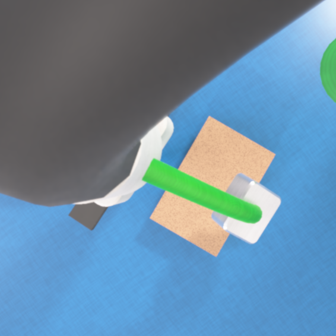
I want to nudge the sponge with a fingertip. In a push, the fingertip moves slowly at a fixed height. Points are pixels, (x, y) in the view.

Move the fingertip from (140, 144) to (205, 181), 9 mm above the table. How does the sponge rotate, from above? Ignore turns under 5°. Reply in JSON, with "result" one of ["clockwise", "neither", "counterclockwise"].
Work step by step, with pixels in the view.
In the view, it goes mostly right.
The center of mass is at (213, 185).
The push's line passes through the center of mass.
Pushing right, through the center of mass, slides it with almost no turn.
Answer: {"result": "neither"}
